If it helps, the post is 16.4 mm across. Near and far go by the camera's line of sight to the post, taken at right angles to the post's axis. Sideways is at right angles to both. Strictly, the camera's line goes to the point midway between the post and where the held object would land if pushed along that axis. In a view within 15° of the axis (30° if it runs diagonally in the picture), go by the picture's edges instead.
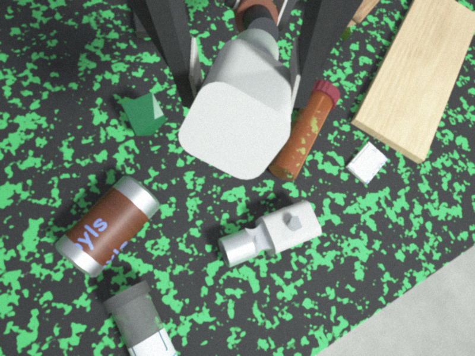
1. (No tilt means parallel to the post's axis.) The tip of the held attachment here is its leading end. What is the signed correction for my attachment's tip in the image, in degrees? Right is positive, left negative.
-10°

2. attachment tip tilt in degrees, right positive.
10

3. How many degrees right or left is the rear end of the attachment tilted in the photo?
10° left.

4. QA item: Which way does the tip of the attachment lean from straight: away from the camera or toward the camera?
The tip leans 5° away from the camera.

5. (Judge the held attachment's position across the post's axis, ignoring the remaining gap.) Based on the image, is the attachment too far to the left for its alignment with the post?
Yes

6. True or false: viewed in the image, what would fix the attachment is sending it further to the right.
True

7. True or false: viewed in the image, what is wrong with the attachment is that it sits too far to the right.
False
